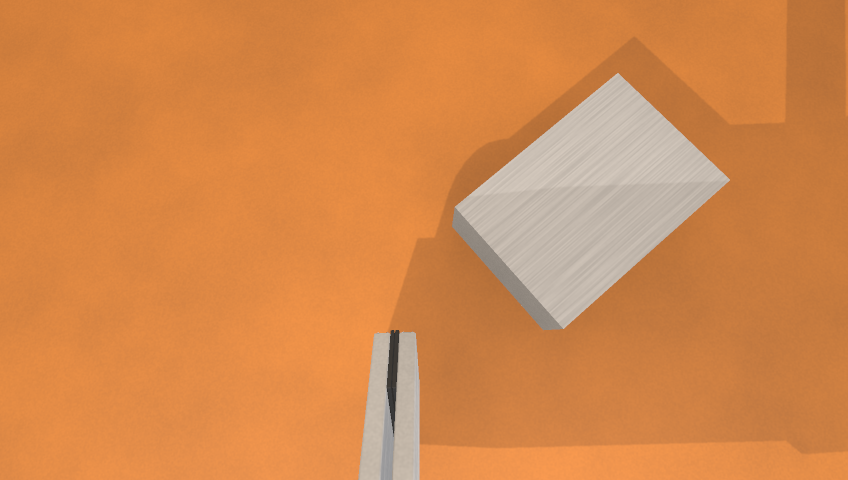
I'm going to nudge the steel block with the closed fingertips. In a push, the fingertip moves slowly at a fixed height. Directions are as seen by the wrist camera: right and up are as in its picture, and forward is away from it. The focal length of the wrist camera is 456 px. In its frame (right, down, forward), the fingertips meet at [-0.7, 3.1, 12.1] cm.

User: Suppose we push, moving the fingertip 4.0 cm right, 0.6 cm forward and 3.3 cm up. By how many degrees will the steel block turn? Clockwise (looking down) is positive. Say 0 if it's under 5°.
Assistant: 0

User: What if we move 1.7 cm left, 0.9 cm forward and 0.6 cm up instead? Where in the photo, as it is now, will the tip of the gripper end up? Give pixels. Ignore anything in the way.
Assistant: [340, 329]

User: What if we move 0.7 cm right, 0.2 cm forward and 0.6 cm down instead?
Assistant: [425, 377]

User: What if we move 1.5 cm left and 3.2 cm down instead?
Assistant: [341, 479]
